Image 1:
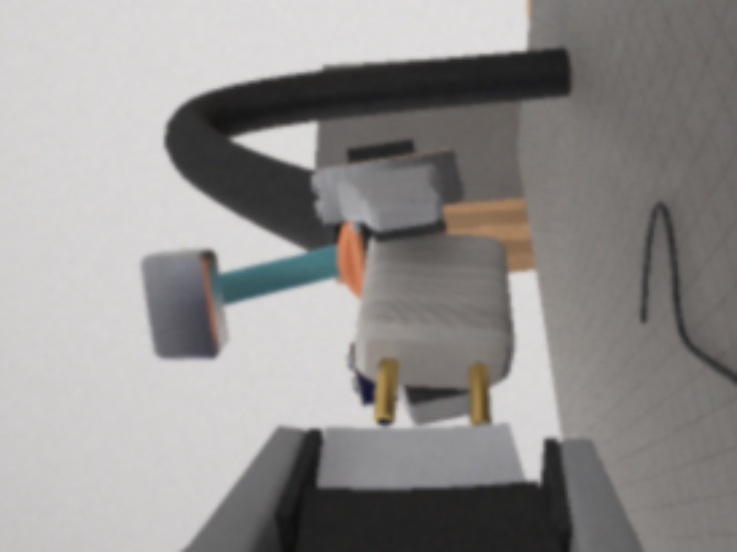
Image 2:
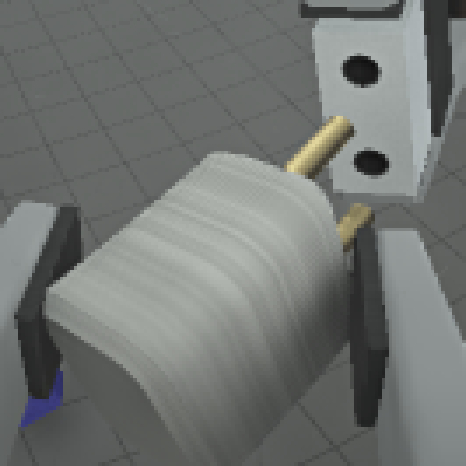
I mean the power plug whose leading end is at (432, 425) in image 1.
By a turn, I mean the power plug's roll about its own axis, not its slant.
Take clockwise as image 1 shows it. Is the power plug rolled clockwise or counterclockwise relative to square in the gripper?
Clockwise

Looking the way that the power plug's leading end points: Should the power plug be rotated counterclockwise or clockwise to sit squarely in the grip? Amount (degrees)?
Clockwise, 17°

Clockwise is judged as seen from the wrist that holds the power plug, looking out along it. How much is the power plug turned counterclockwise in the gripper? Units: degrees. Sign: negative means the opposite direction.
17

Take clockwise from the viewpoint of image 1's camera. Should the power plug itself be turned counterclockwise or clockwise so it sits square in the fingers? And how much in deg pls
Counterclockwise, 17°
